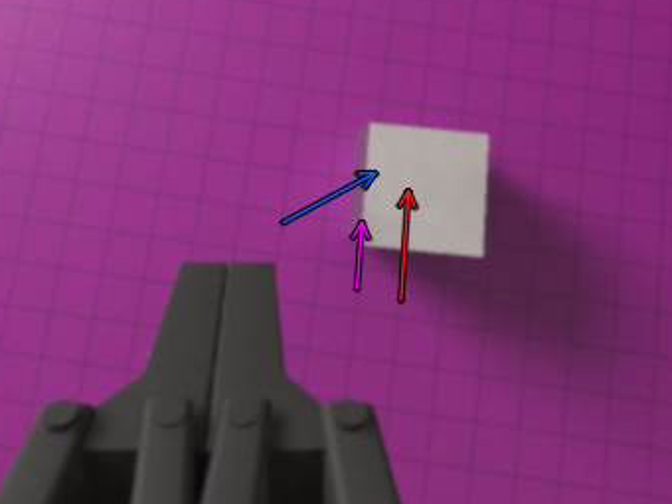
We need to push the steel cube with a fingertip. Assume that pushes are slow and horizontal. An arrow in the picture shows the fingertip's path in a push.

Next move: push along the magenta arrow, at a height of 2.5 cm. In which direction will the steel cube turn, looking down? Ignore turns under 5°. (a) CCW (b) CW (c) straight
b
